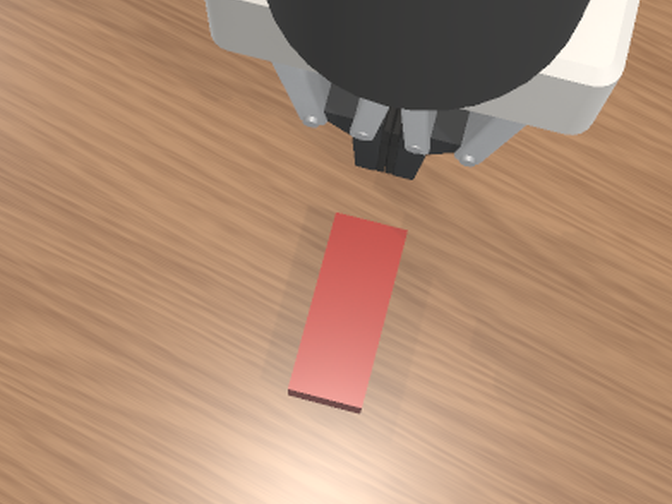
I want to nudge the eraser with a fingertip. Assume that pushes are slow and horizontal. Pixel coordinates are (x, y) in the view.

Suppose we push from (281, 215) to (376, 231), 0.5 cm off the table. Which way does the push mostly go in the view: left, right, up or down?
right

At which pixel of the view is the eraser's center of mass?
(348, 313)

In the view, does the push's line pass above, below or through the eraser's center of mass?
Above it

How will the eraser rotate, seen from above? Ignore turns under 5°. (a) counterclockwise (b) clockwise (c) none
b
